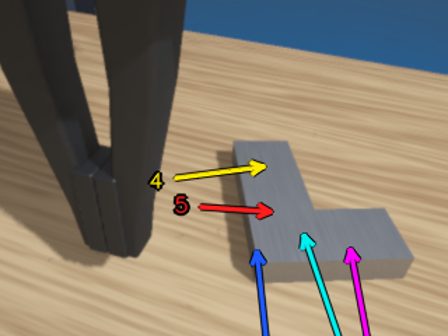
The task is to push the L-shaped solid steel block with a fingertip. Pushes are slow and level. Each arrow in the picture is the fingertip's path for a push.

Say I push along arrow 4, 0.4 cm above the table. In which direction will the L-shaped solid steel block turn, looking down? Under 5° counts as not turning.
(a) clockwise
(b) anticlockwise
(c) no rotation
a
